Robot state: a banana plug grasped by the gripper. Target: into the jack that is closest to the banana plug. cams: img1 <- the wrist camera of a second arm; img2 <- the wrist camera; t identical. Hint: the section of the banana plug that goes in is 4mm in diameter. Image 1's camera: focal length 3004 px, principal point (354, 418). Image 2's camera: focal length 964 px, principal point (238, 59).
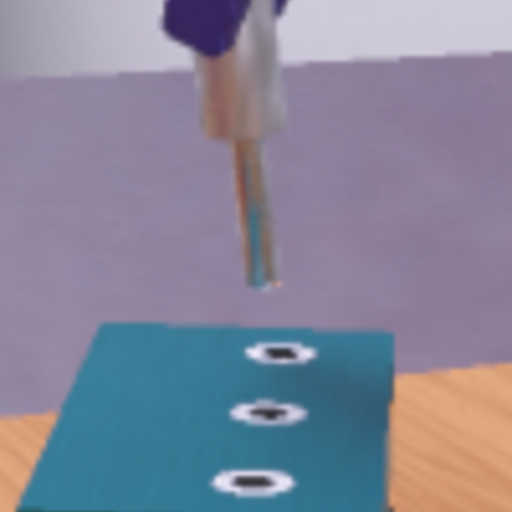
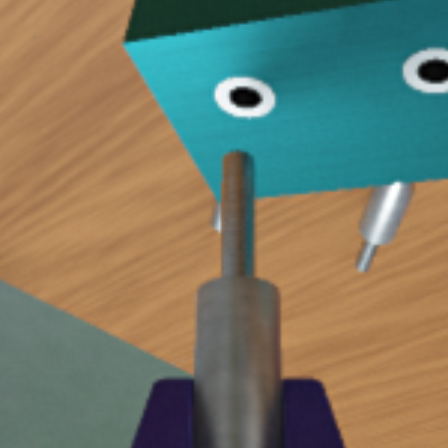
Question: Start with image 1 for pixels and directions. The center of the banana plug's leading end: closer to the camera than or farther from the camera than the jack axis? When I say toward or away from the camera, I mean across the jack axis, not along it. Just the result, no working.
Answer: Farther
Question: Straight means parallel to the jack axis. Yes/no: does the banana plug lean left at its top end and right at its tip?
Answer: yes
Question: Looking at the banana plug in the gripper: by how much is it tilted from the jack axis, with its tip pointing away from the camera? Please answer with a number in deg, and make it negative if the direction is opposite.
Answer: 4
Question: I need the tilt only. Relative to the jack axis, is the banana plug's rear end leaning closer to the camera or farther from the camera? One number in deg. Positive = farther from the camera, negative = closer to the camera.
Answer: -4
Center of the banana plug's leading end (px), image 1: (263, 285)
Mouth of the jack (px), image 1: (281, 353)
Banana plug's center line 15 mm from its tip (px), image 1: (248, 155)
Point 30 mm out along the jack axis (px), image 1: (286, 86)
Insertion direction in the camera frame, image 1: [-0.03, 0.96, 0.28]
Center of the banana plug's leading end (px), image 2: (238, 155)
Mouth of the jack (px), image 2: (245, 97)
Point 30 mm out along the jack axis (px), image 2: (211, 311)
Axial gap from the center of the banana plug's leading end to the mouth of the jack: 7.6 mm
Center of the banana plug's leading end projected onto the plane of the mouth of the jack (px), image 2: (245, 108)
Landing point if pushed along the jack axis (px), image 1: (262, 351)
